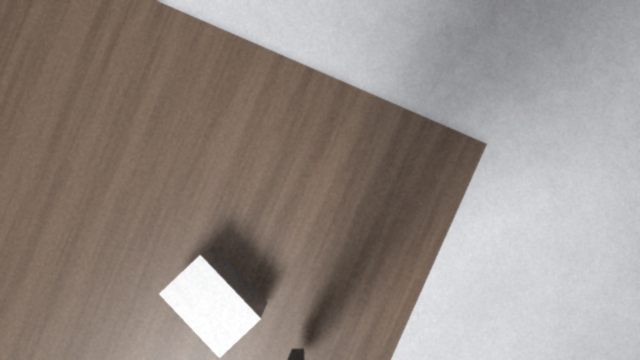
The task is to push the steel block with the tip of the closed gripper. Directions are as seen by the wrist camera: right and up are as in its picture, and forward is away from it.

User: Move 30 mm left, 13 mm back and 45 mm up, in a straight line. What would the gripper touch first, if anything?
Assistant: The steel block

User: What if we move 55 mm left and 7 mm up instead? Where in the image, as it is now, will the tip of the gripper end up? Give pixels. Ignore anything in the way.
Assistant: (163, 342)
